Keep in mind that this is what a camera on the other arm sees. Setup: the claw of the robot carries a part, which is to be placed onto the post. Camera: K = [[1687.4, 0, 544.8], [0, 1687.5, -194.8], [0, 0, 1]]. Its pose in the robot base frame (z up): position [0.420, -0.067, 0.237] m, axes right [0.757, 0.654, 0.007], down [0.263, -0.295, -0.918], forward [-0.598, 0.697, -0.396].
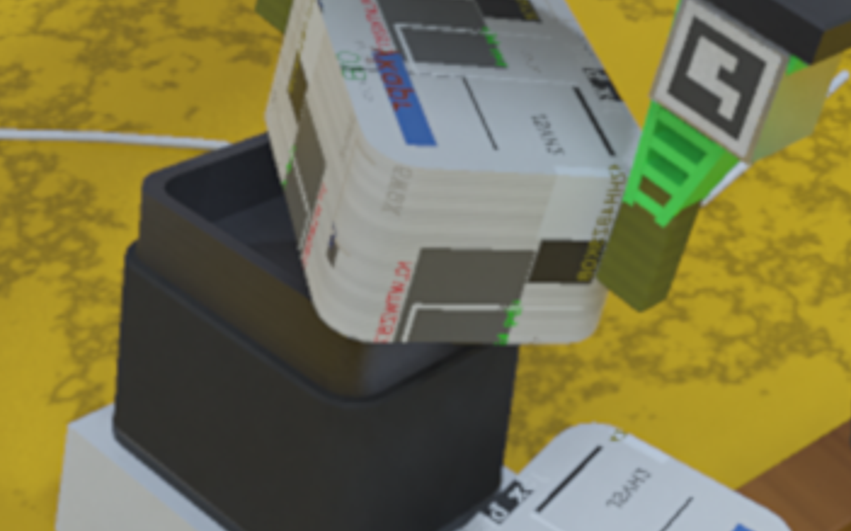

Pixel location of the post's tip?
[330, 212]

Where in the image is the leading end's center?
[423, 212]

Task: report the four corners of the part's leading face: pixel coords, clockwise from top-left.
[258, 96], [500, 111], [611, 344], [323, 343]

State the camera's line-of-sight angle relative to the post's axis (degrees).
61°

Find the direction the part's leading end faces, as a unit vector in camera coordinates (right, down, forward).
[-0.27, 0.90, 0.35]

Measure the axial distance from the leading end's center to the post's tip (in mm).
10 mm

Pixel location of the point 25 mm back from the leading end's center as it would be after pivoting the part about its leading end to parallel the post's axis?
[440, 66]

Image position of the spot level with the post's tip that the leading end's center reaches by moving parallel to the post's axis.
[416, 268]

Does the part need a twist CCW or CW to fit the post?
It needs a 31° twist CCW.

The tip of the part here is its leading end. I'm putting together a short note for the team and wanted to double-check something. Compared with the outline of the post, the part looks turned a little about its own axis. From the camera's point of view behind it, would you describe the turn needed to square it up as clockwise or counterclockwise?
Counterclockwise

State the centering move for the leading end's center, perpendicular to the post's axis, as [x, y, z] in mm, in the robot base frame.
[-21.2, 1.0, -0.2]

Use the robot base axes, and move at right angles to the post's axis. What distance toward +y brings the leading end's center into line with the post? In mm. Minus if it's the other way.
1

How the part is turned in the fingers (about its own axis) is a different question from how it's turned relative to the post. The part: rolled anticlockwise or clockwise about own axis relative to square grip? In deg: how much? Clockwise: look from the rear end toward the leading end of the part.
Clockwise, 31°

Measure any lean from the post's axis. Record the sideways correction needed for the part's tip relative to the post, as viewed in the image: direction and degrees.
Right, 8°

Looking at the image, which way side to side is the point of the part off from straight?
Left

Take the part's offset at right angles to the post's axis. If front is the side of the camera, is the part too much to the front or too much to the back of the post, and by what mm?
Too much to the front, 15 mm.

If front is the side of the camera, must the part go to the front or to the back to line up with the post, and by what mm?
To the back, 15 mm.

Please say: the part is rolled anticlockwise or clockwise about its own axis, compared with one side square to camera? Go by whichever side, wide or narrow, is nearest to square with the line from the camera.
Anticlockwise

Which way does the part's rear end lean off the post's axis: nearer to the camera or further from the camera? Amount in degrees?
Nearer, 6°

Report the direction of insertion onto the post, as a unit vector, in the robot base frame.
[0.00, -0.18, -0.98]
